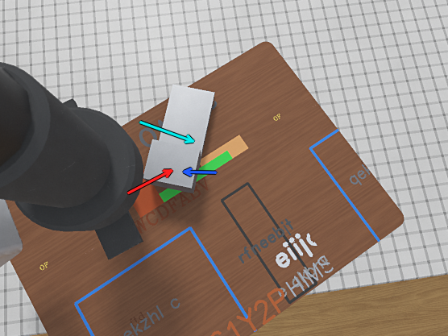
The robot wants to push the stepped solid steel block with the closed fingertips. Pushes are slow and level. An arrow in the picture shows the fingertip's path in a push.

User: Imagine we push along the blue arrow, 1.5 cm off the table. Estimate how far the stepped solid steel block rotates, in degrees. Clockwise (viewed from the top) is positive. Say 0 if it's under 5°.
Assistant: 19
